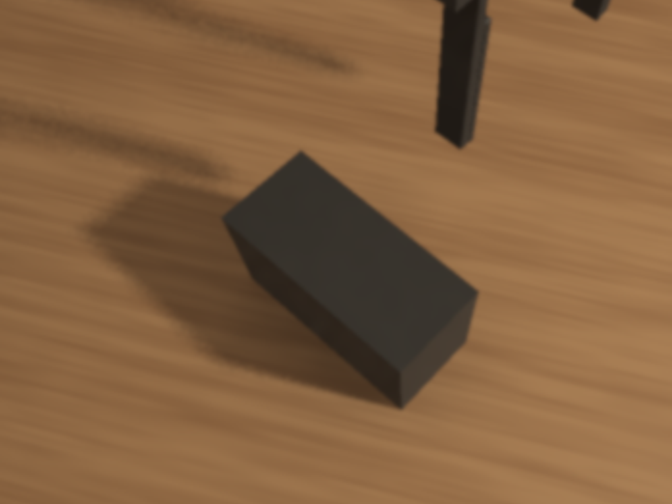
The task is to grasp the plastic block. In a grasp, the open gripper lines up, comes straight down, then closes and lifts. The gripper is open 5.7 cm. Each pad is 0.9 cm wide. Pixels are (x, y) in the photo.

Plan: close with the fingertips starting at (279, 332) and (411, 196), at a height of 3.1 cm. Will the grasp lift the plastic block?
Yes.
